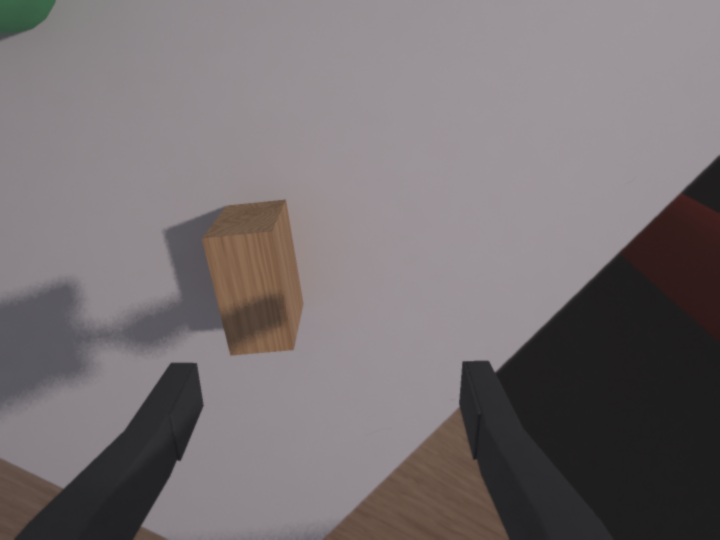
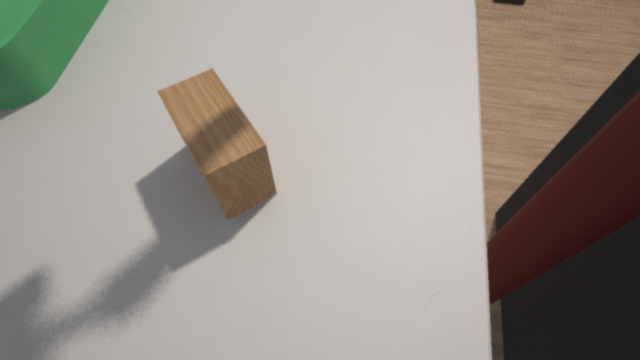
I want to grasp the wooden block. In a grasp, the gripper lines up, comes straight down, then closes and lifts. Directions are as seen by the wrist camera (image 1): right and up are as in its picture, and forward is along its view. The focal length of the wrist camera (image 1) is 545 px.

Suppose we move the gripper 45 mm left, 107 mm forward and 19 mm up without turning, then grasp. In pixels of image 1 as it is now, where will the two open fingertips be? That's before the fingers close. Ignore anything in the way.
[172, 298] and [327, 297]

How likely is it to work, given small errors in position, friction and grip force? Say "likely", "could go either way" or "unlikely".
likely

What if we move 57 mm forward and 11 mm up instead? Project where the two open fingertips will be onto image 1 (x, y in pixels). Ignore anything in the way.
[242, 327] and [433, 326]

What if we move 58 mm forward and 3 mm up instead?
[243, 344] and [433, 343]

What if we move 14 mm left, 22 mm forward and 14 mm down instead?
[179, 412] and [406, 410]

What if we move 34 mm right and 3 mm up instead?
[319, 374] and [579, 372]
